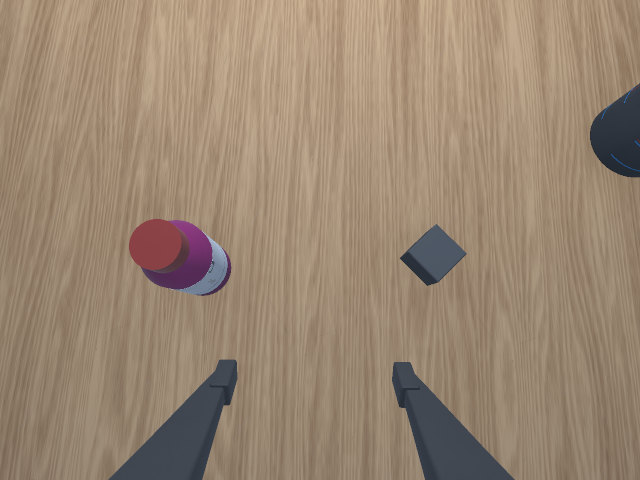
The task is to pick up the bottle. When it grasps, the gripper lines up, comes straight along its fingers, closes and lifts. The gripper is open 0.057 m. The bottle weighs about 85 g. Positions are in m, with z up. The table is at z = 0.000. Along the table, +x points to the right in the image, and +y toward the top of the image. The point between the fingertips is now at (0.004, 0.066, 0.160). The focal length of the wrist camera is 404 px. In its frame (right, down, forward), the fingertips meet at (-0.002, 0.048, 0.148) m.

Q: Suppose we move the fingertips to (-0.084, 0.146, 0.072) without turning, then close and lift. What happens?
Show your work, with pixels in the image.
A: Open fingertips: (124, 218) and (217, 220)
Their height above the table: 0.072 m
Way in: clear.
The fingers overlap it by 0.034 m from their tips.
Width at the pads: 0.024 m
Once gripped, the pads press on it about 5° from head-on.
Weight: about 85 g
Center of mass: (186, 259)
The pads can hold that.
Answer: It's held firmly, and lifts cleanly.

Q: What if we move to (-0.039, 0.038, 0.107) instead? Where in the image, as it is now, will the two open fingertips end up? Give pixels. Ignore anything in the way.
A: (164, 419) and (283, 420)
